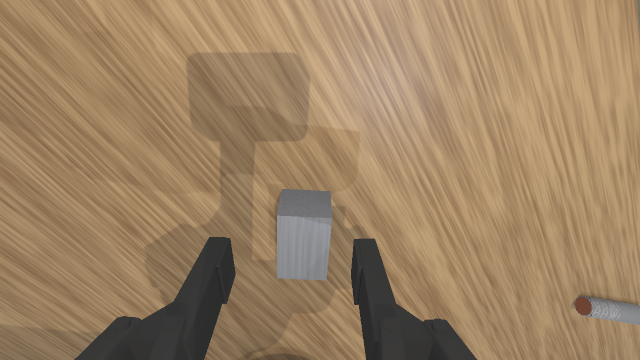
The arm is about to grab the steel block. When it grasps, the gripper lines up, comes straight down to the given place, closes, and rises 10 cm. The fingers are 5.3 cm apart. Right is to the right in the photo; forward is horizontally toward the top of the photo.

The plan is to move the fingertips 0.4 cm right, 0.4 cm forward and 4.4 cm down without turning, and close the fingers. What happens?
It's held firmly, and lifts cleanly.

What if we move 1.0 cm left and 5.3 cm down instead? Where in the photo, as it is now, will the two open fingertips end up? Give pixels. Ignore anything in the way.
[236, 193] and [326, 194]

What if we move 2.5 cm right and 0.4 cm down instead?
[289, 249] and [404, 250]

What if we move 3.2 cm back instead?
[241, 305] and [348, 306]

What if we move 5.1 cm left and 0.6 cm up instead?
[111, 265] and [235, 266]

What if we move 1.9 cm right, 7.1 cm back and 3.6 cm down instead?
[290, 301] and [371, 301]

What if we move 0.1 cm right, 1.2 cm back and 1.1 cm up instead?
[233, 294] and [354, 295]

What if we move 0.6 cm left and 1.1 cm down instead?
[226, 239] and [337, 240]
